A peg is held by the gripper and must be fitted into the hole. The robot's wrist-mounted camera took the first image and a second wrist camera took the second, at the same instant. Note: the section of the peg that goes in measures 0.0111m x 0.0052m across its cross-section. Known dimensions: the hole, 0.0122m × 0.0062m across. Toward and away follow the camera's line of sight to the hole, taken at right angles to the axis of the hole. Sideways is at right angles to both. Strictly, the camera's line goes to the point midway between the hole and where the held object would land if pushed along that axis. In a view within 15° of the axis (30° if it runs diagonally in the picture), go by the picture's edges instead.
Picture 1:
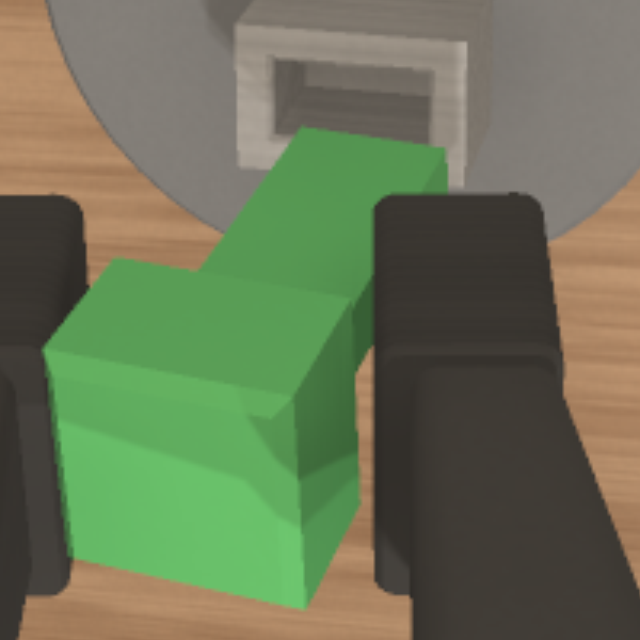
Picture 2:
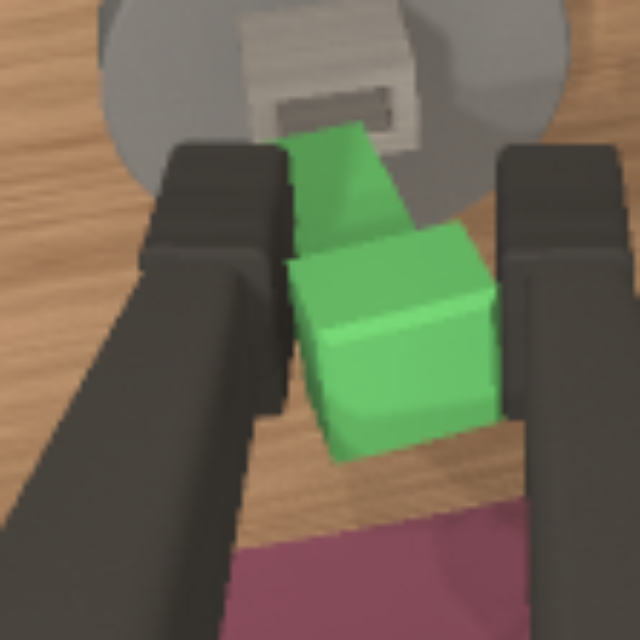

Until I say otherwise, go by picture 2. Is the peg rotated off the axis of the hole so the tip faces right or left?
Left
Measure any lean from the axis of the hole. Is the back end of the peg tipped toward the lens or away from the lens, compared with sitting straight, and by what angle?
Toward the lens, 7°
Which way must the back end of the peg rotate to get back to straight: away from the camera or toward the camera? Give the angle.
Away from the camera, 7°
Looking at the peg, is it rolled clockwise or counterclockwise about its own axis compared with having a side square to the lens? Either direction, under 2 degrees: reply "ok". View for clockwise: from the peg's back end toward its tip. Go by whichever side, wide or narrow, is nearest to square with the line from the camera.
Clockwise
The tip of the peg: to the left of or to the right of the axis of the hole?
Left
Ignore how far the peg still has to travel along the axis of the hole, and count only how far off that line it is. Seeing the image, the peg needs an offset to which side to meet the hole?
The right
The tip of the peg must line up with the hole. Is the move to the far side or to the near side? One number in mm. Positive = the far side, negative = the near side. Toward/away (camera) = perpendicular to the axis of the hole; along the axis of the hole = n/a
2
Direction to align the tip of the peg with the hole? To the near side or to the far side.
Far side
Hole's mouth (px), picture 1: (349, 106)
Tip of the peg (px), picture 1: (374, 167)
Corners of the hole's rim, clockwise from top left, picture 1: (271, 61), (429, 74), (428, 150), (272, 136)
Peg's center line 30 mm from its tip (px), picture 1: (214, 419)
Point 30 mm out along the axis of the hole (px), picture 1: (244, 289)
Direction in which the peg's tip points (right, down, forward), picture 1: [0.33, -0.41, 0.85]
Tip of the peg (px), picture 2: (310, 153)
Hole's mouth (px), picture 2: (335, 118)
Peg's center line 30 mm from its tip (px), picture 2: (393, 336)
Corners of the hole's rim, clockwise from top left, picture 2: (276, 104), (390, 88), (392, 132), (281, 148)
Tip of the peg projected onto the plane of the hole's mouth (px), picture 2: (302, 111)
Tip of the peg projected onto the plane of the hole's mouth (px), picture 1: (393, 130)
